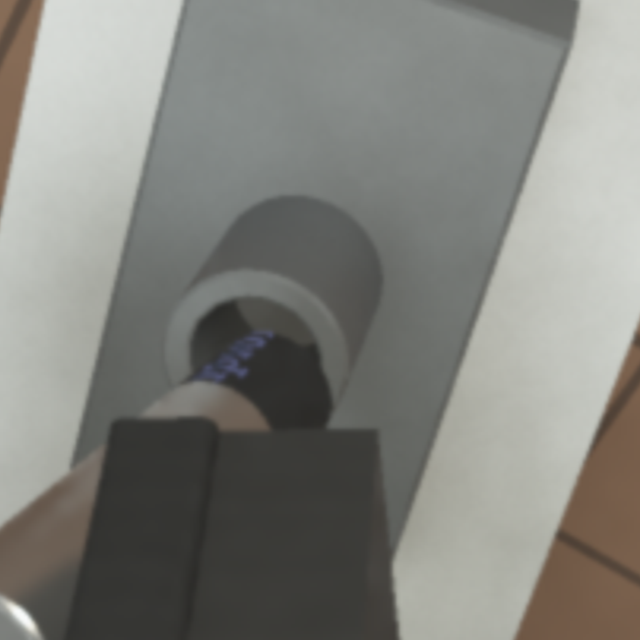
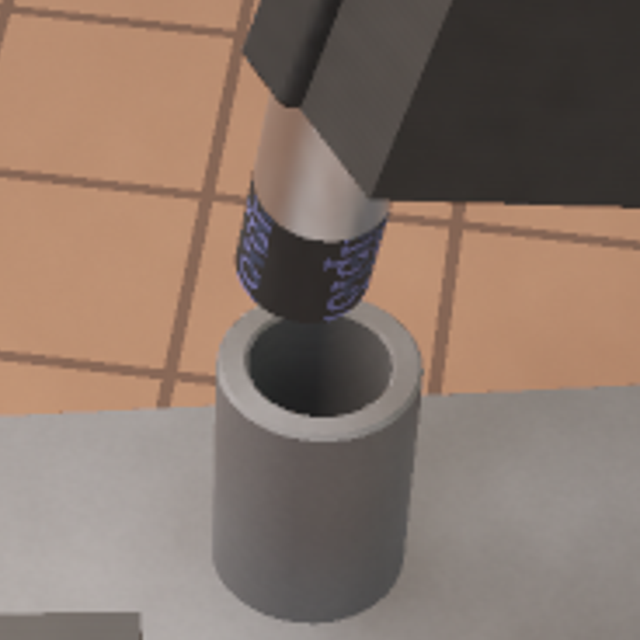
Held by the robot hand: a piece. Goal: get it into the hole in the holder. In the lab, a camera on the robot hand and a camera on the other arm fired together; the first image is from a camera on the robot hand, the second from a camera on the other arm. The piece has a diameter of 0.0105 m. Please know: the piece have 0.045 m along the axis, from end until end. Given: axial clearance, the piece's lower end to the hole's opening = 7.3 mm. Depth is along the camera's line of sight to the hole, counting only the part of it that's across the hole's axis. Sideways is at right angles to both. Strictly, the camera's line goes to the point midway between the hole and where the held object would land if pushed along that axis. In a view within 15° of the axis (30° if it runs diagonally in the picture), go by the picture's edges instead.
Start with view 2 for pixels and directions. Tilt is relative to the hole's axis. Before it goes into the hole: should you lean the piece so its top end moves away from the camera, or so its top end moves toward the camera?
away
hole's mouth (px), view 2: (320, 361)
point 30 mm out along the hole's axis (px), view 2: (340, 58)
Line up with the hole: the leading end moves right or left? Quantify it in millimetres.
1.8 mm right
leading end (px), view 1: (274, 391)
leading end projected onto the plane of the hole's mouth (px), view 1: (290, 357)
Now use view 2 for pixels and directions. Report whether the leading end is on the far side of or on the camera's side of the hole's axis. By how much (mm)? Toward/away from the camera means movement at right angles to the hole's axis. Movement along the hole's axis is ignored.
2.6 mm to the far side
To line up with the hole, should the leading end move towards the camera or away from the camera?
towards
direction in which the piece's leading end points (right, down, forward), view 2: [-0.12, 0.41, 0.90]
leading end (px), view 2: (302, 267)
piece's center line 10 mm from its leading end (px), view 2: (321, 191)
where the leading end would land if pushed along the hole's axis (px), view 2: (298, 336)
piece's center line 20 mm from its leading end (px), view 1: (159, 493)
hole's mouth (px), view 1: (254, 361)
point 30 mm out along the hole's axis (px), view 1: (169, 519)
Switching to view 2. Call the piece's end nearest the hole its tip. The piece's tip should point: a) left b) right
b
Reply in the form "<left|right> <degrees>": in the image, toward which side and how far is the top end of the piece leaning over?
right 6
